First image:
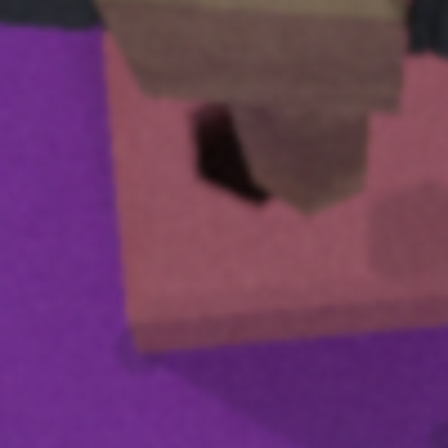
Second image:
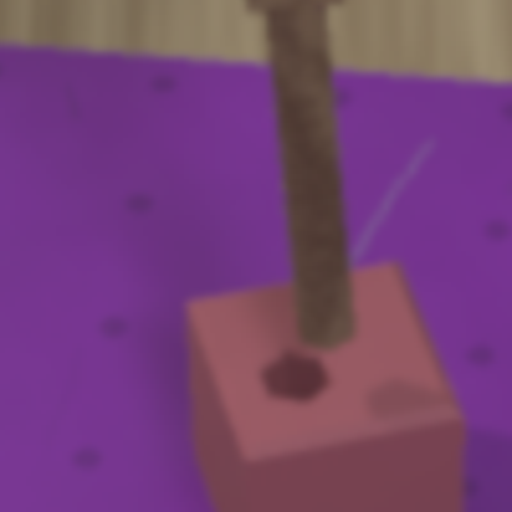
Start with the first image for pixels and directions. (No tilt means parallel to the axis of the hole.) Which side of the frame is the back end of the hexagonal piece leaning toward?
Left
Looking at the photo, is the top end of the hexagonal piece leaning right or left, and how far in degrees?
Left, 3°
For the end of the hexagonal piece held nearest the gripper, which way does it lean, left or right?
left
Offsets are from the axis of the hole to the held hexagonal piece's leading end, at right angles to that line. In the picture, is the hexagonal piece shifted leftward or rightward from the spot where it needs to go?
It's shifted rightward.
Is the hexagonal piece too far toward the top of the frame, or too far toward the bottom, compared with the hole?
Too far toward the bottom
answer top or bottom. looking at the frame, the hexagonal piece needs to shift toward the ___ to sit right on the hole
top
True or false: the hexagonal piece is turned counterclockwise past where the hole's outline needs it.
False
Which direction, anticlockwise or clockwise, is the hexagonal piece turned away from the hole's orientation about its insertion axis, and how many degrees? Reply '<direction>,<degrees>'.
clockwise,10
